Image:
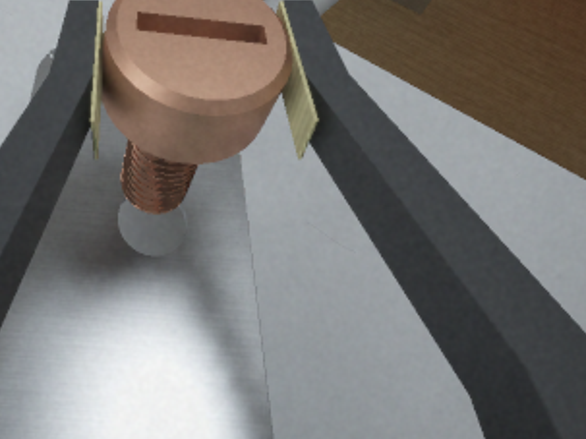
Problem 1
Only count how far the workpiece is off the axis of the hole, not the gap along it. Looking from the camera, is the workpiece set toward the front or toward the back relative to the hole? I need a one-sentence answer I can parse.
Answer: It is set toward the back.

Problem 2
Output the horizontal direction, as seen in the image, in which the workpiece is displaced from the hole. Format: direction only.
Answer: left

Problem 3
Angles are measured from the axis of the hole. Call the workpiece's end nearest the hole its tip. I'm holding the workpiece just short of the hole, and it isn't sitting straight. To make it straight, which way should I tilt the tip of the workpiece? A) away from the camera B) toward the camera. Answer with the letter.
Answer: B
